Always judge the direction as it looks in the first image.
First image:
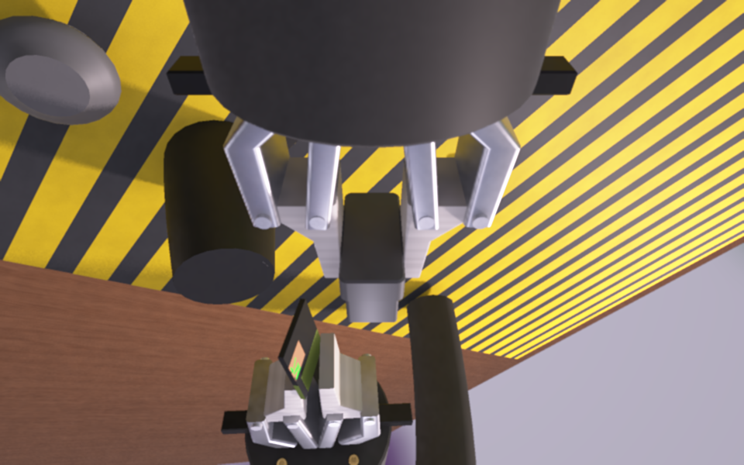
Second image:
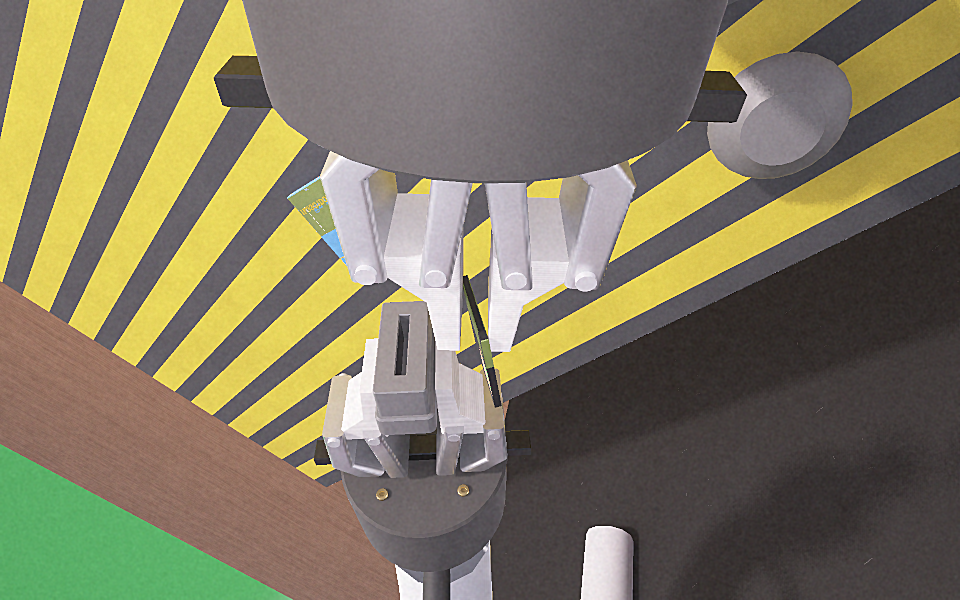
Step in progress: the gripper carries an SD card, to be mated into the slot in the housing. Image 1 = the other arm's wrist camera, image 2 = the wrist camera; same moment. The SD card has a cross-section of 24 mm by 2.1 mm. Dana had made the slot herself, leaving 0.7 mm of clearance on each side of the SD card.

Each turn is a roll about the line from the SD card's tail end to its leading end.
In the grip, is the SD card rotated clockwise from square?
yes
